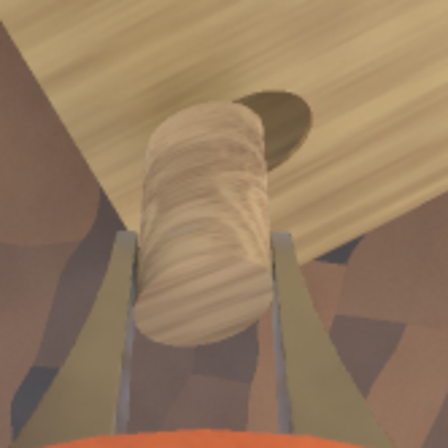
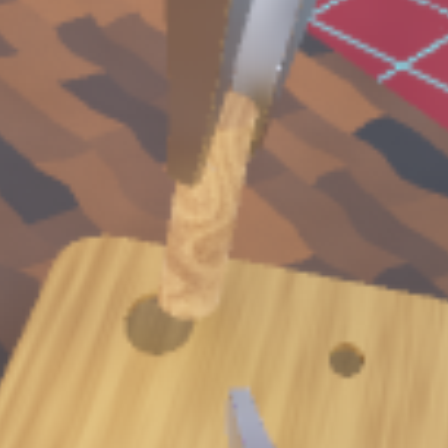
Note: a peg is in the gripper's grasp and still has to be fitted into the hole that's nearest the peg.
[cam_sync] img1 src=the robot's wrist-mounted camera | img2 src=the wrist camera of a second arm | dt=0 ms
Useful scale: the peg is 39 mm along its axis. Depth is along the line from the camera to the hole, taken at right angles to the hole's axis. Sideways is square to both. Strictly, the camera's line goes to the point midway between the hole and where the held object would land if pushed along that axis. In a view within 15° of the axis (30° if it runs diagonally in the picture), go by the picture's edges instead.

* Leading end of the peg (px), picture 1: (204, 141)
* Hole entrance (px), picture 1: (252, 136)
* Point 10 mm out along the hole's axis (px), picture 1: (266, 168)
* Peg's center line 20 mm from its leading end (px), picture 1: (204, 216)
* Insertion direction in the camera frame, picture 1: [-0.20, -0.45, 0.87]
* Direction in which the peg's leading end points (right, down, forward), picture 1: [-0.02, -0.50, 0.87]
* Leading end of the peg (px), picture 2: (189, 295)
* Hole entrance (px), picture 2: (159, 321)
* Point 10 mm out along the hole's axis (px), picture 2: (163, 282)
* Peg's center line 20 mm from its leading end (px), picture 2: (205, 203)
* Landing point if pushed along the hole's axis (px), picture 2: (187, 304)
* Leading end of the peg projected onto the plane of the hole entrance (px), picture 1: (201, 134)
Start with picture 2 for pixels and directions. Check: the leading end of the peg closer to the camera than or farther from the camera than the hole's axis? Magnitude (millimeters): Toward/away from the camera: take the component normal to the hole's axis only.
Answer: 5.7 mm farther
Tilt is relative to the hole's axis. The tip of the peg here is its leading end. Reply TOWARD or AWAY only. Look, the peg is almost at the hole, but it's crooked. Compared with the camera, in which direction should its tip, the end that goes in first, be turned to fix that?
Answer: AWAY
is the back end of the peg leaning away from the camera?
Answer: yes
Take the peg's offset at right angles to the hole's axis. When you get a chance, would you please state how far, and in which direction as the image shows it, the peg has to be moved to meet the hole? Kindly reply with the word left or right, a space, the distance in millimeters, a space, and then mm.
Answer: left 5.0 mm
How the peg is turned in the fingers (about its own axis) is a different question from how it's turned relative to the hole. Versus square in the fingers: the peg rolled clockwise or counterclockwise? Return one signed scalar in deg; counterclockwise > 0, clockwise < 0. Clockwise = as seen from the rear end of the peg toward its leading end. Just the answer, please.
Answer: 24
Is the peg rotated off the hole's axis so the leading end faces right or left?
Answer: Left
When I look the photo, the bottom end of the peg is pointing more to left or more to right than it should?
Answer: left
